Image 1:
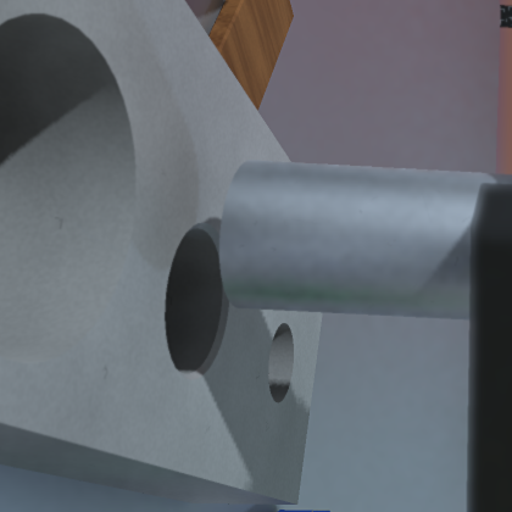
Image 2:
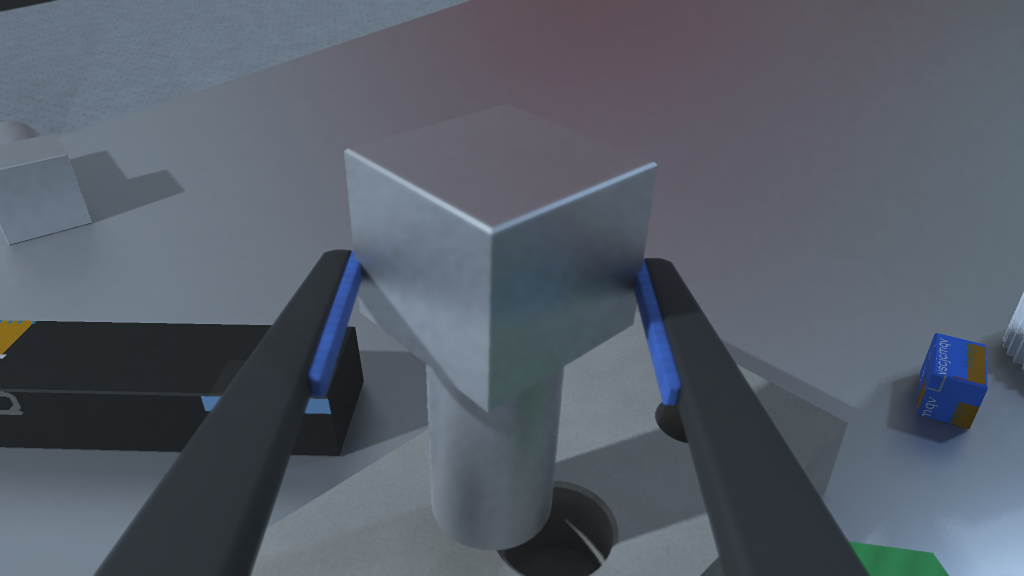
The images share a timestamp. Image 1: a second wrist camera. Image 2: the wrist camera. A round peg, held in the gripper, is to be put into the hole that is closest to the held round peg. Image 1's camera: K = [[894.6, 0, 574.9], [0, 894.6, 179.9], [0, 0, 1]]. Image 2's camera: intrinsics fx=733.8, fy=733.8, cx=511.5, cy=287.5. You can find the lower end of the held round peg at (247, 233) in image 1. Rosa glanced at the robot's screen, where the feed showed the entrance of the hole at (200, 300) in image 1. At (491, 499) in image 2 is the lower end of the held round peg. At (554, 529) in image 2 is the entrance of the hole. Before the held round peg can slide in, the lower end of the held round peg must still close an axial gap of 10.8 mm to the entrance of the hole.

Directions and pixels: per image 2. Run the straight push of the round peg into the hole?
No. Swing the round peg's tail end 3 degrees left, pivoting on its tip. Move the round peg 1.4 cm right and 0.1 cm farther from the camera. Then slide it straight in.
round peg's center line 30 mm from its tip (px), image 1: (414, 242)
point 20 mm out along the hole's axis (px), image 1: (307, 301)
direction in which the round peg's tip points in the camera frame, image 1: [-1.00, -0.06, -0.02]
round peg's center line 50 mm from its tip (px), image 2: (496, 316)
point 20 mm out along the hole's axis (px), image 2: (556, 468)
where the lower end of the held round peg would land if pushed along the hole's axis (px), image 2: (493, 531)
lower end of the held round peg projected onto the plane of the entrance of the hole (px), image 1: (187, 232)
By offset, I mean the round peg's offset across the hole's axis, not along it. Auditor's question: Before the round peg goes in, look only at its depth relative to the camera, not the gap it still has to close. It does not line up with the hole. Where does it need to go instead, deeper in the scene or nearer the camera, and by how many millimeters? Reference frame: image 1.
Deeper in the scene, 7 mm
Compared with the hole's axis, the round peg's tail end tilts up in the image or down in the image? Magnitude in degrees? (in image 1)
down, 2 degrees
